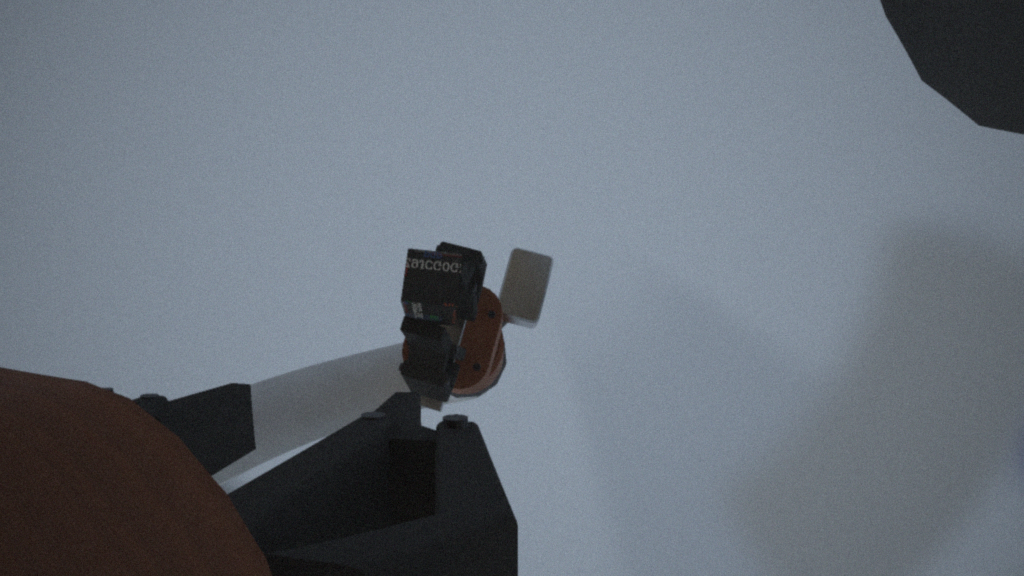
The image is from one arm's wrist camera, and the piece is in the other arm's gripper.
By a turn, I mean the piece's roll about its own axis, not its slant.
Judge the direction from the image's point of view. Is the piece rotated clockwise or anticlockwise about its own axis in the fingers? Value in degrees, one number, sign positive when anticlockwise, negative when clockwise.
+11
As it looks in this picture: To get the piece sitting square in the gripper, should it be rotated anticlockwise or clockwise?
clockwise
